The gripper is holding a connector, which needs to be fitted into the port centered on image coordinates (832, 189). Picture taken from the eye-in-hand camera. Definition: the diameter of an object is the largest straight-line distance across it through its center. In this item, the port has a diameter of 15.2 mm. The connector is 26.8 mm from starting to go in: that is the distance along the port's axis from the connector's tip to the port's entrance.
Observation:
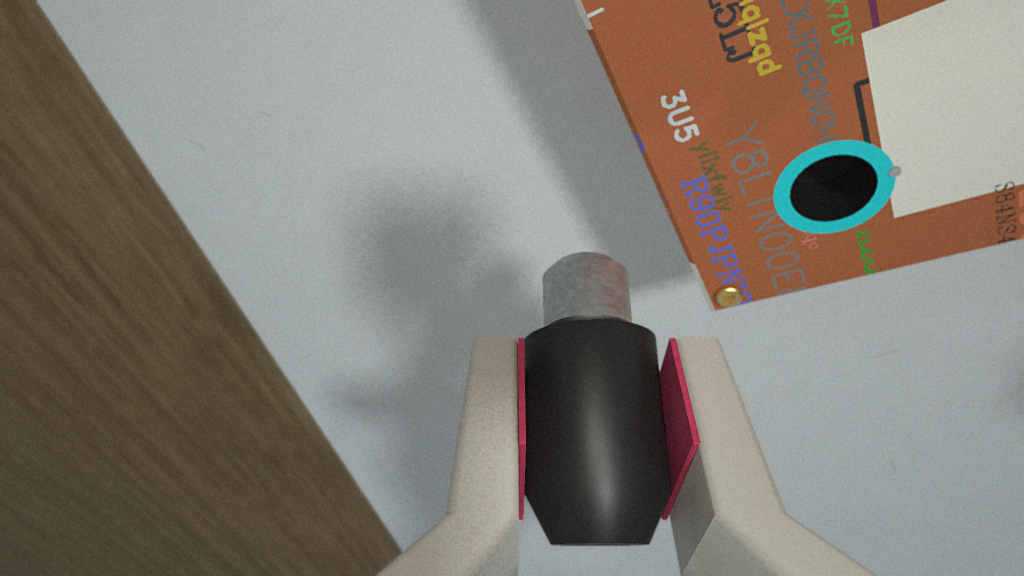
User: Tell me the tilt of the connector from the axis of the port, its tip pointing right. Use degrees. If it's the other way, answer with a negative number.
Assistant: -2
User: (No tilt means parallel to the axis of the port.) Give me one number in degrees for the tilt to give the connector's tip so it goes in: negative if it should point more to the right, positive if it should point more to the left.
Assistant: -2°
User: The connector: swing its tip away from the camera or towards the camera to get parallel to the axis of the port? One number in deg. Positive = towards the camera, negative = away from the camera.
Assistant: -24
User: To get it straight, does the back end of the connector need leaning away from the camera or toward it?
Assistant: Toward the camera
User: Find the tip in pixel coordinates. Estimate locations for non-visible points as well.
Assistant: [584, 265]
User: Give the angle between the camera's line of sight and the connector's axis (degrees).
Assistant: 64
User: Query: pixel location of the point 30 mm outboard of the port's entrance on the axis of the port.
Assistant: [873, 297]
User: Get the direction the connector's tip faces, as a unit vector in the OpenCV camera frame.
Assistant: [0.00, -0.91, 0.41]
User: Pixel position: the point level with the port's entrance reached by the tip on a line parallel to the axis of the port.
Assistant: [595, 180]
